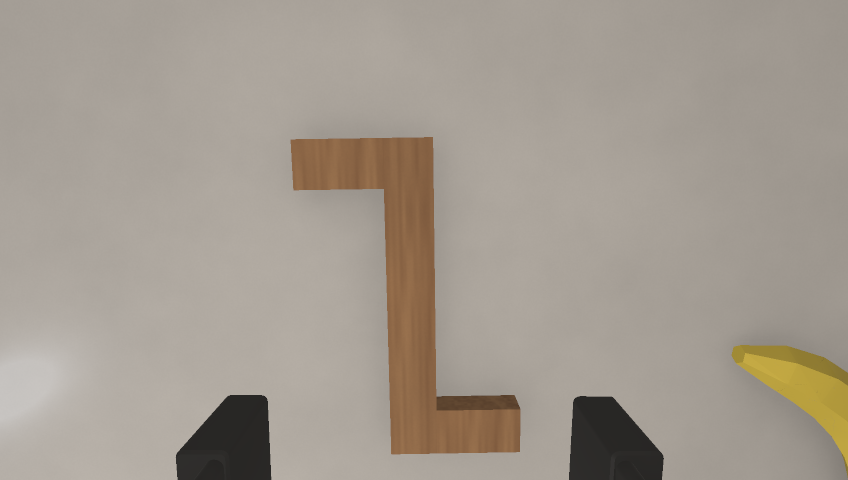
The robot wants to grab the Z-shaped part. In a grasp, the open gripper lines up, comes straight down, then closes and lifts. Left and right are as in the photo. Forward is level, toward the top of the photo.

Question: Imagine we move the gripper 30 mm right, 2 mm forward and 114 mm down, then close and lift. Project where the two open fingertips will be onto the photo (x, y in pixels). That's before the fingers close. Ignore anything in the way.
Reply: (412, 296) and (554, 296)

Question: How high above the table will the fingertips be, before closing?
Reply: 4 mm

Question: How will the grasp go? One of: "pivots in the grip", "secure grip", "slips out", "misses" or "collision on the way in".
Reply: collision on the way in

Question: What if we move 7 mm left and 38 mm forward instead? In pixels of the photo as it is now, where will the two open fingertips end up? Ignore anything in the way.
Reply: (231, 275) and (547, 277)

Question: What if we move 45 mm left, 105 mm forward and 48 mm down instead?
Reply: (157, 21) and (385, 22)

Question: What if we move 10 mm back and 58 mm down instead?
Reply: (325, 371) and (516, 372)

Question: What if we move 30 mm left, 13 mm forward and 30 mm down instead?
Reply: (196, 336) and (433, 337)

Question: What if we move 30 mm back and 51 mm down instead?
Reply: (323, 434) and (518, 435)
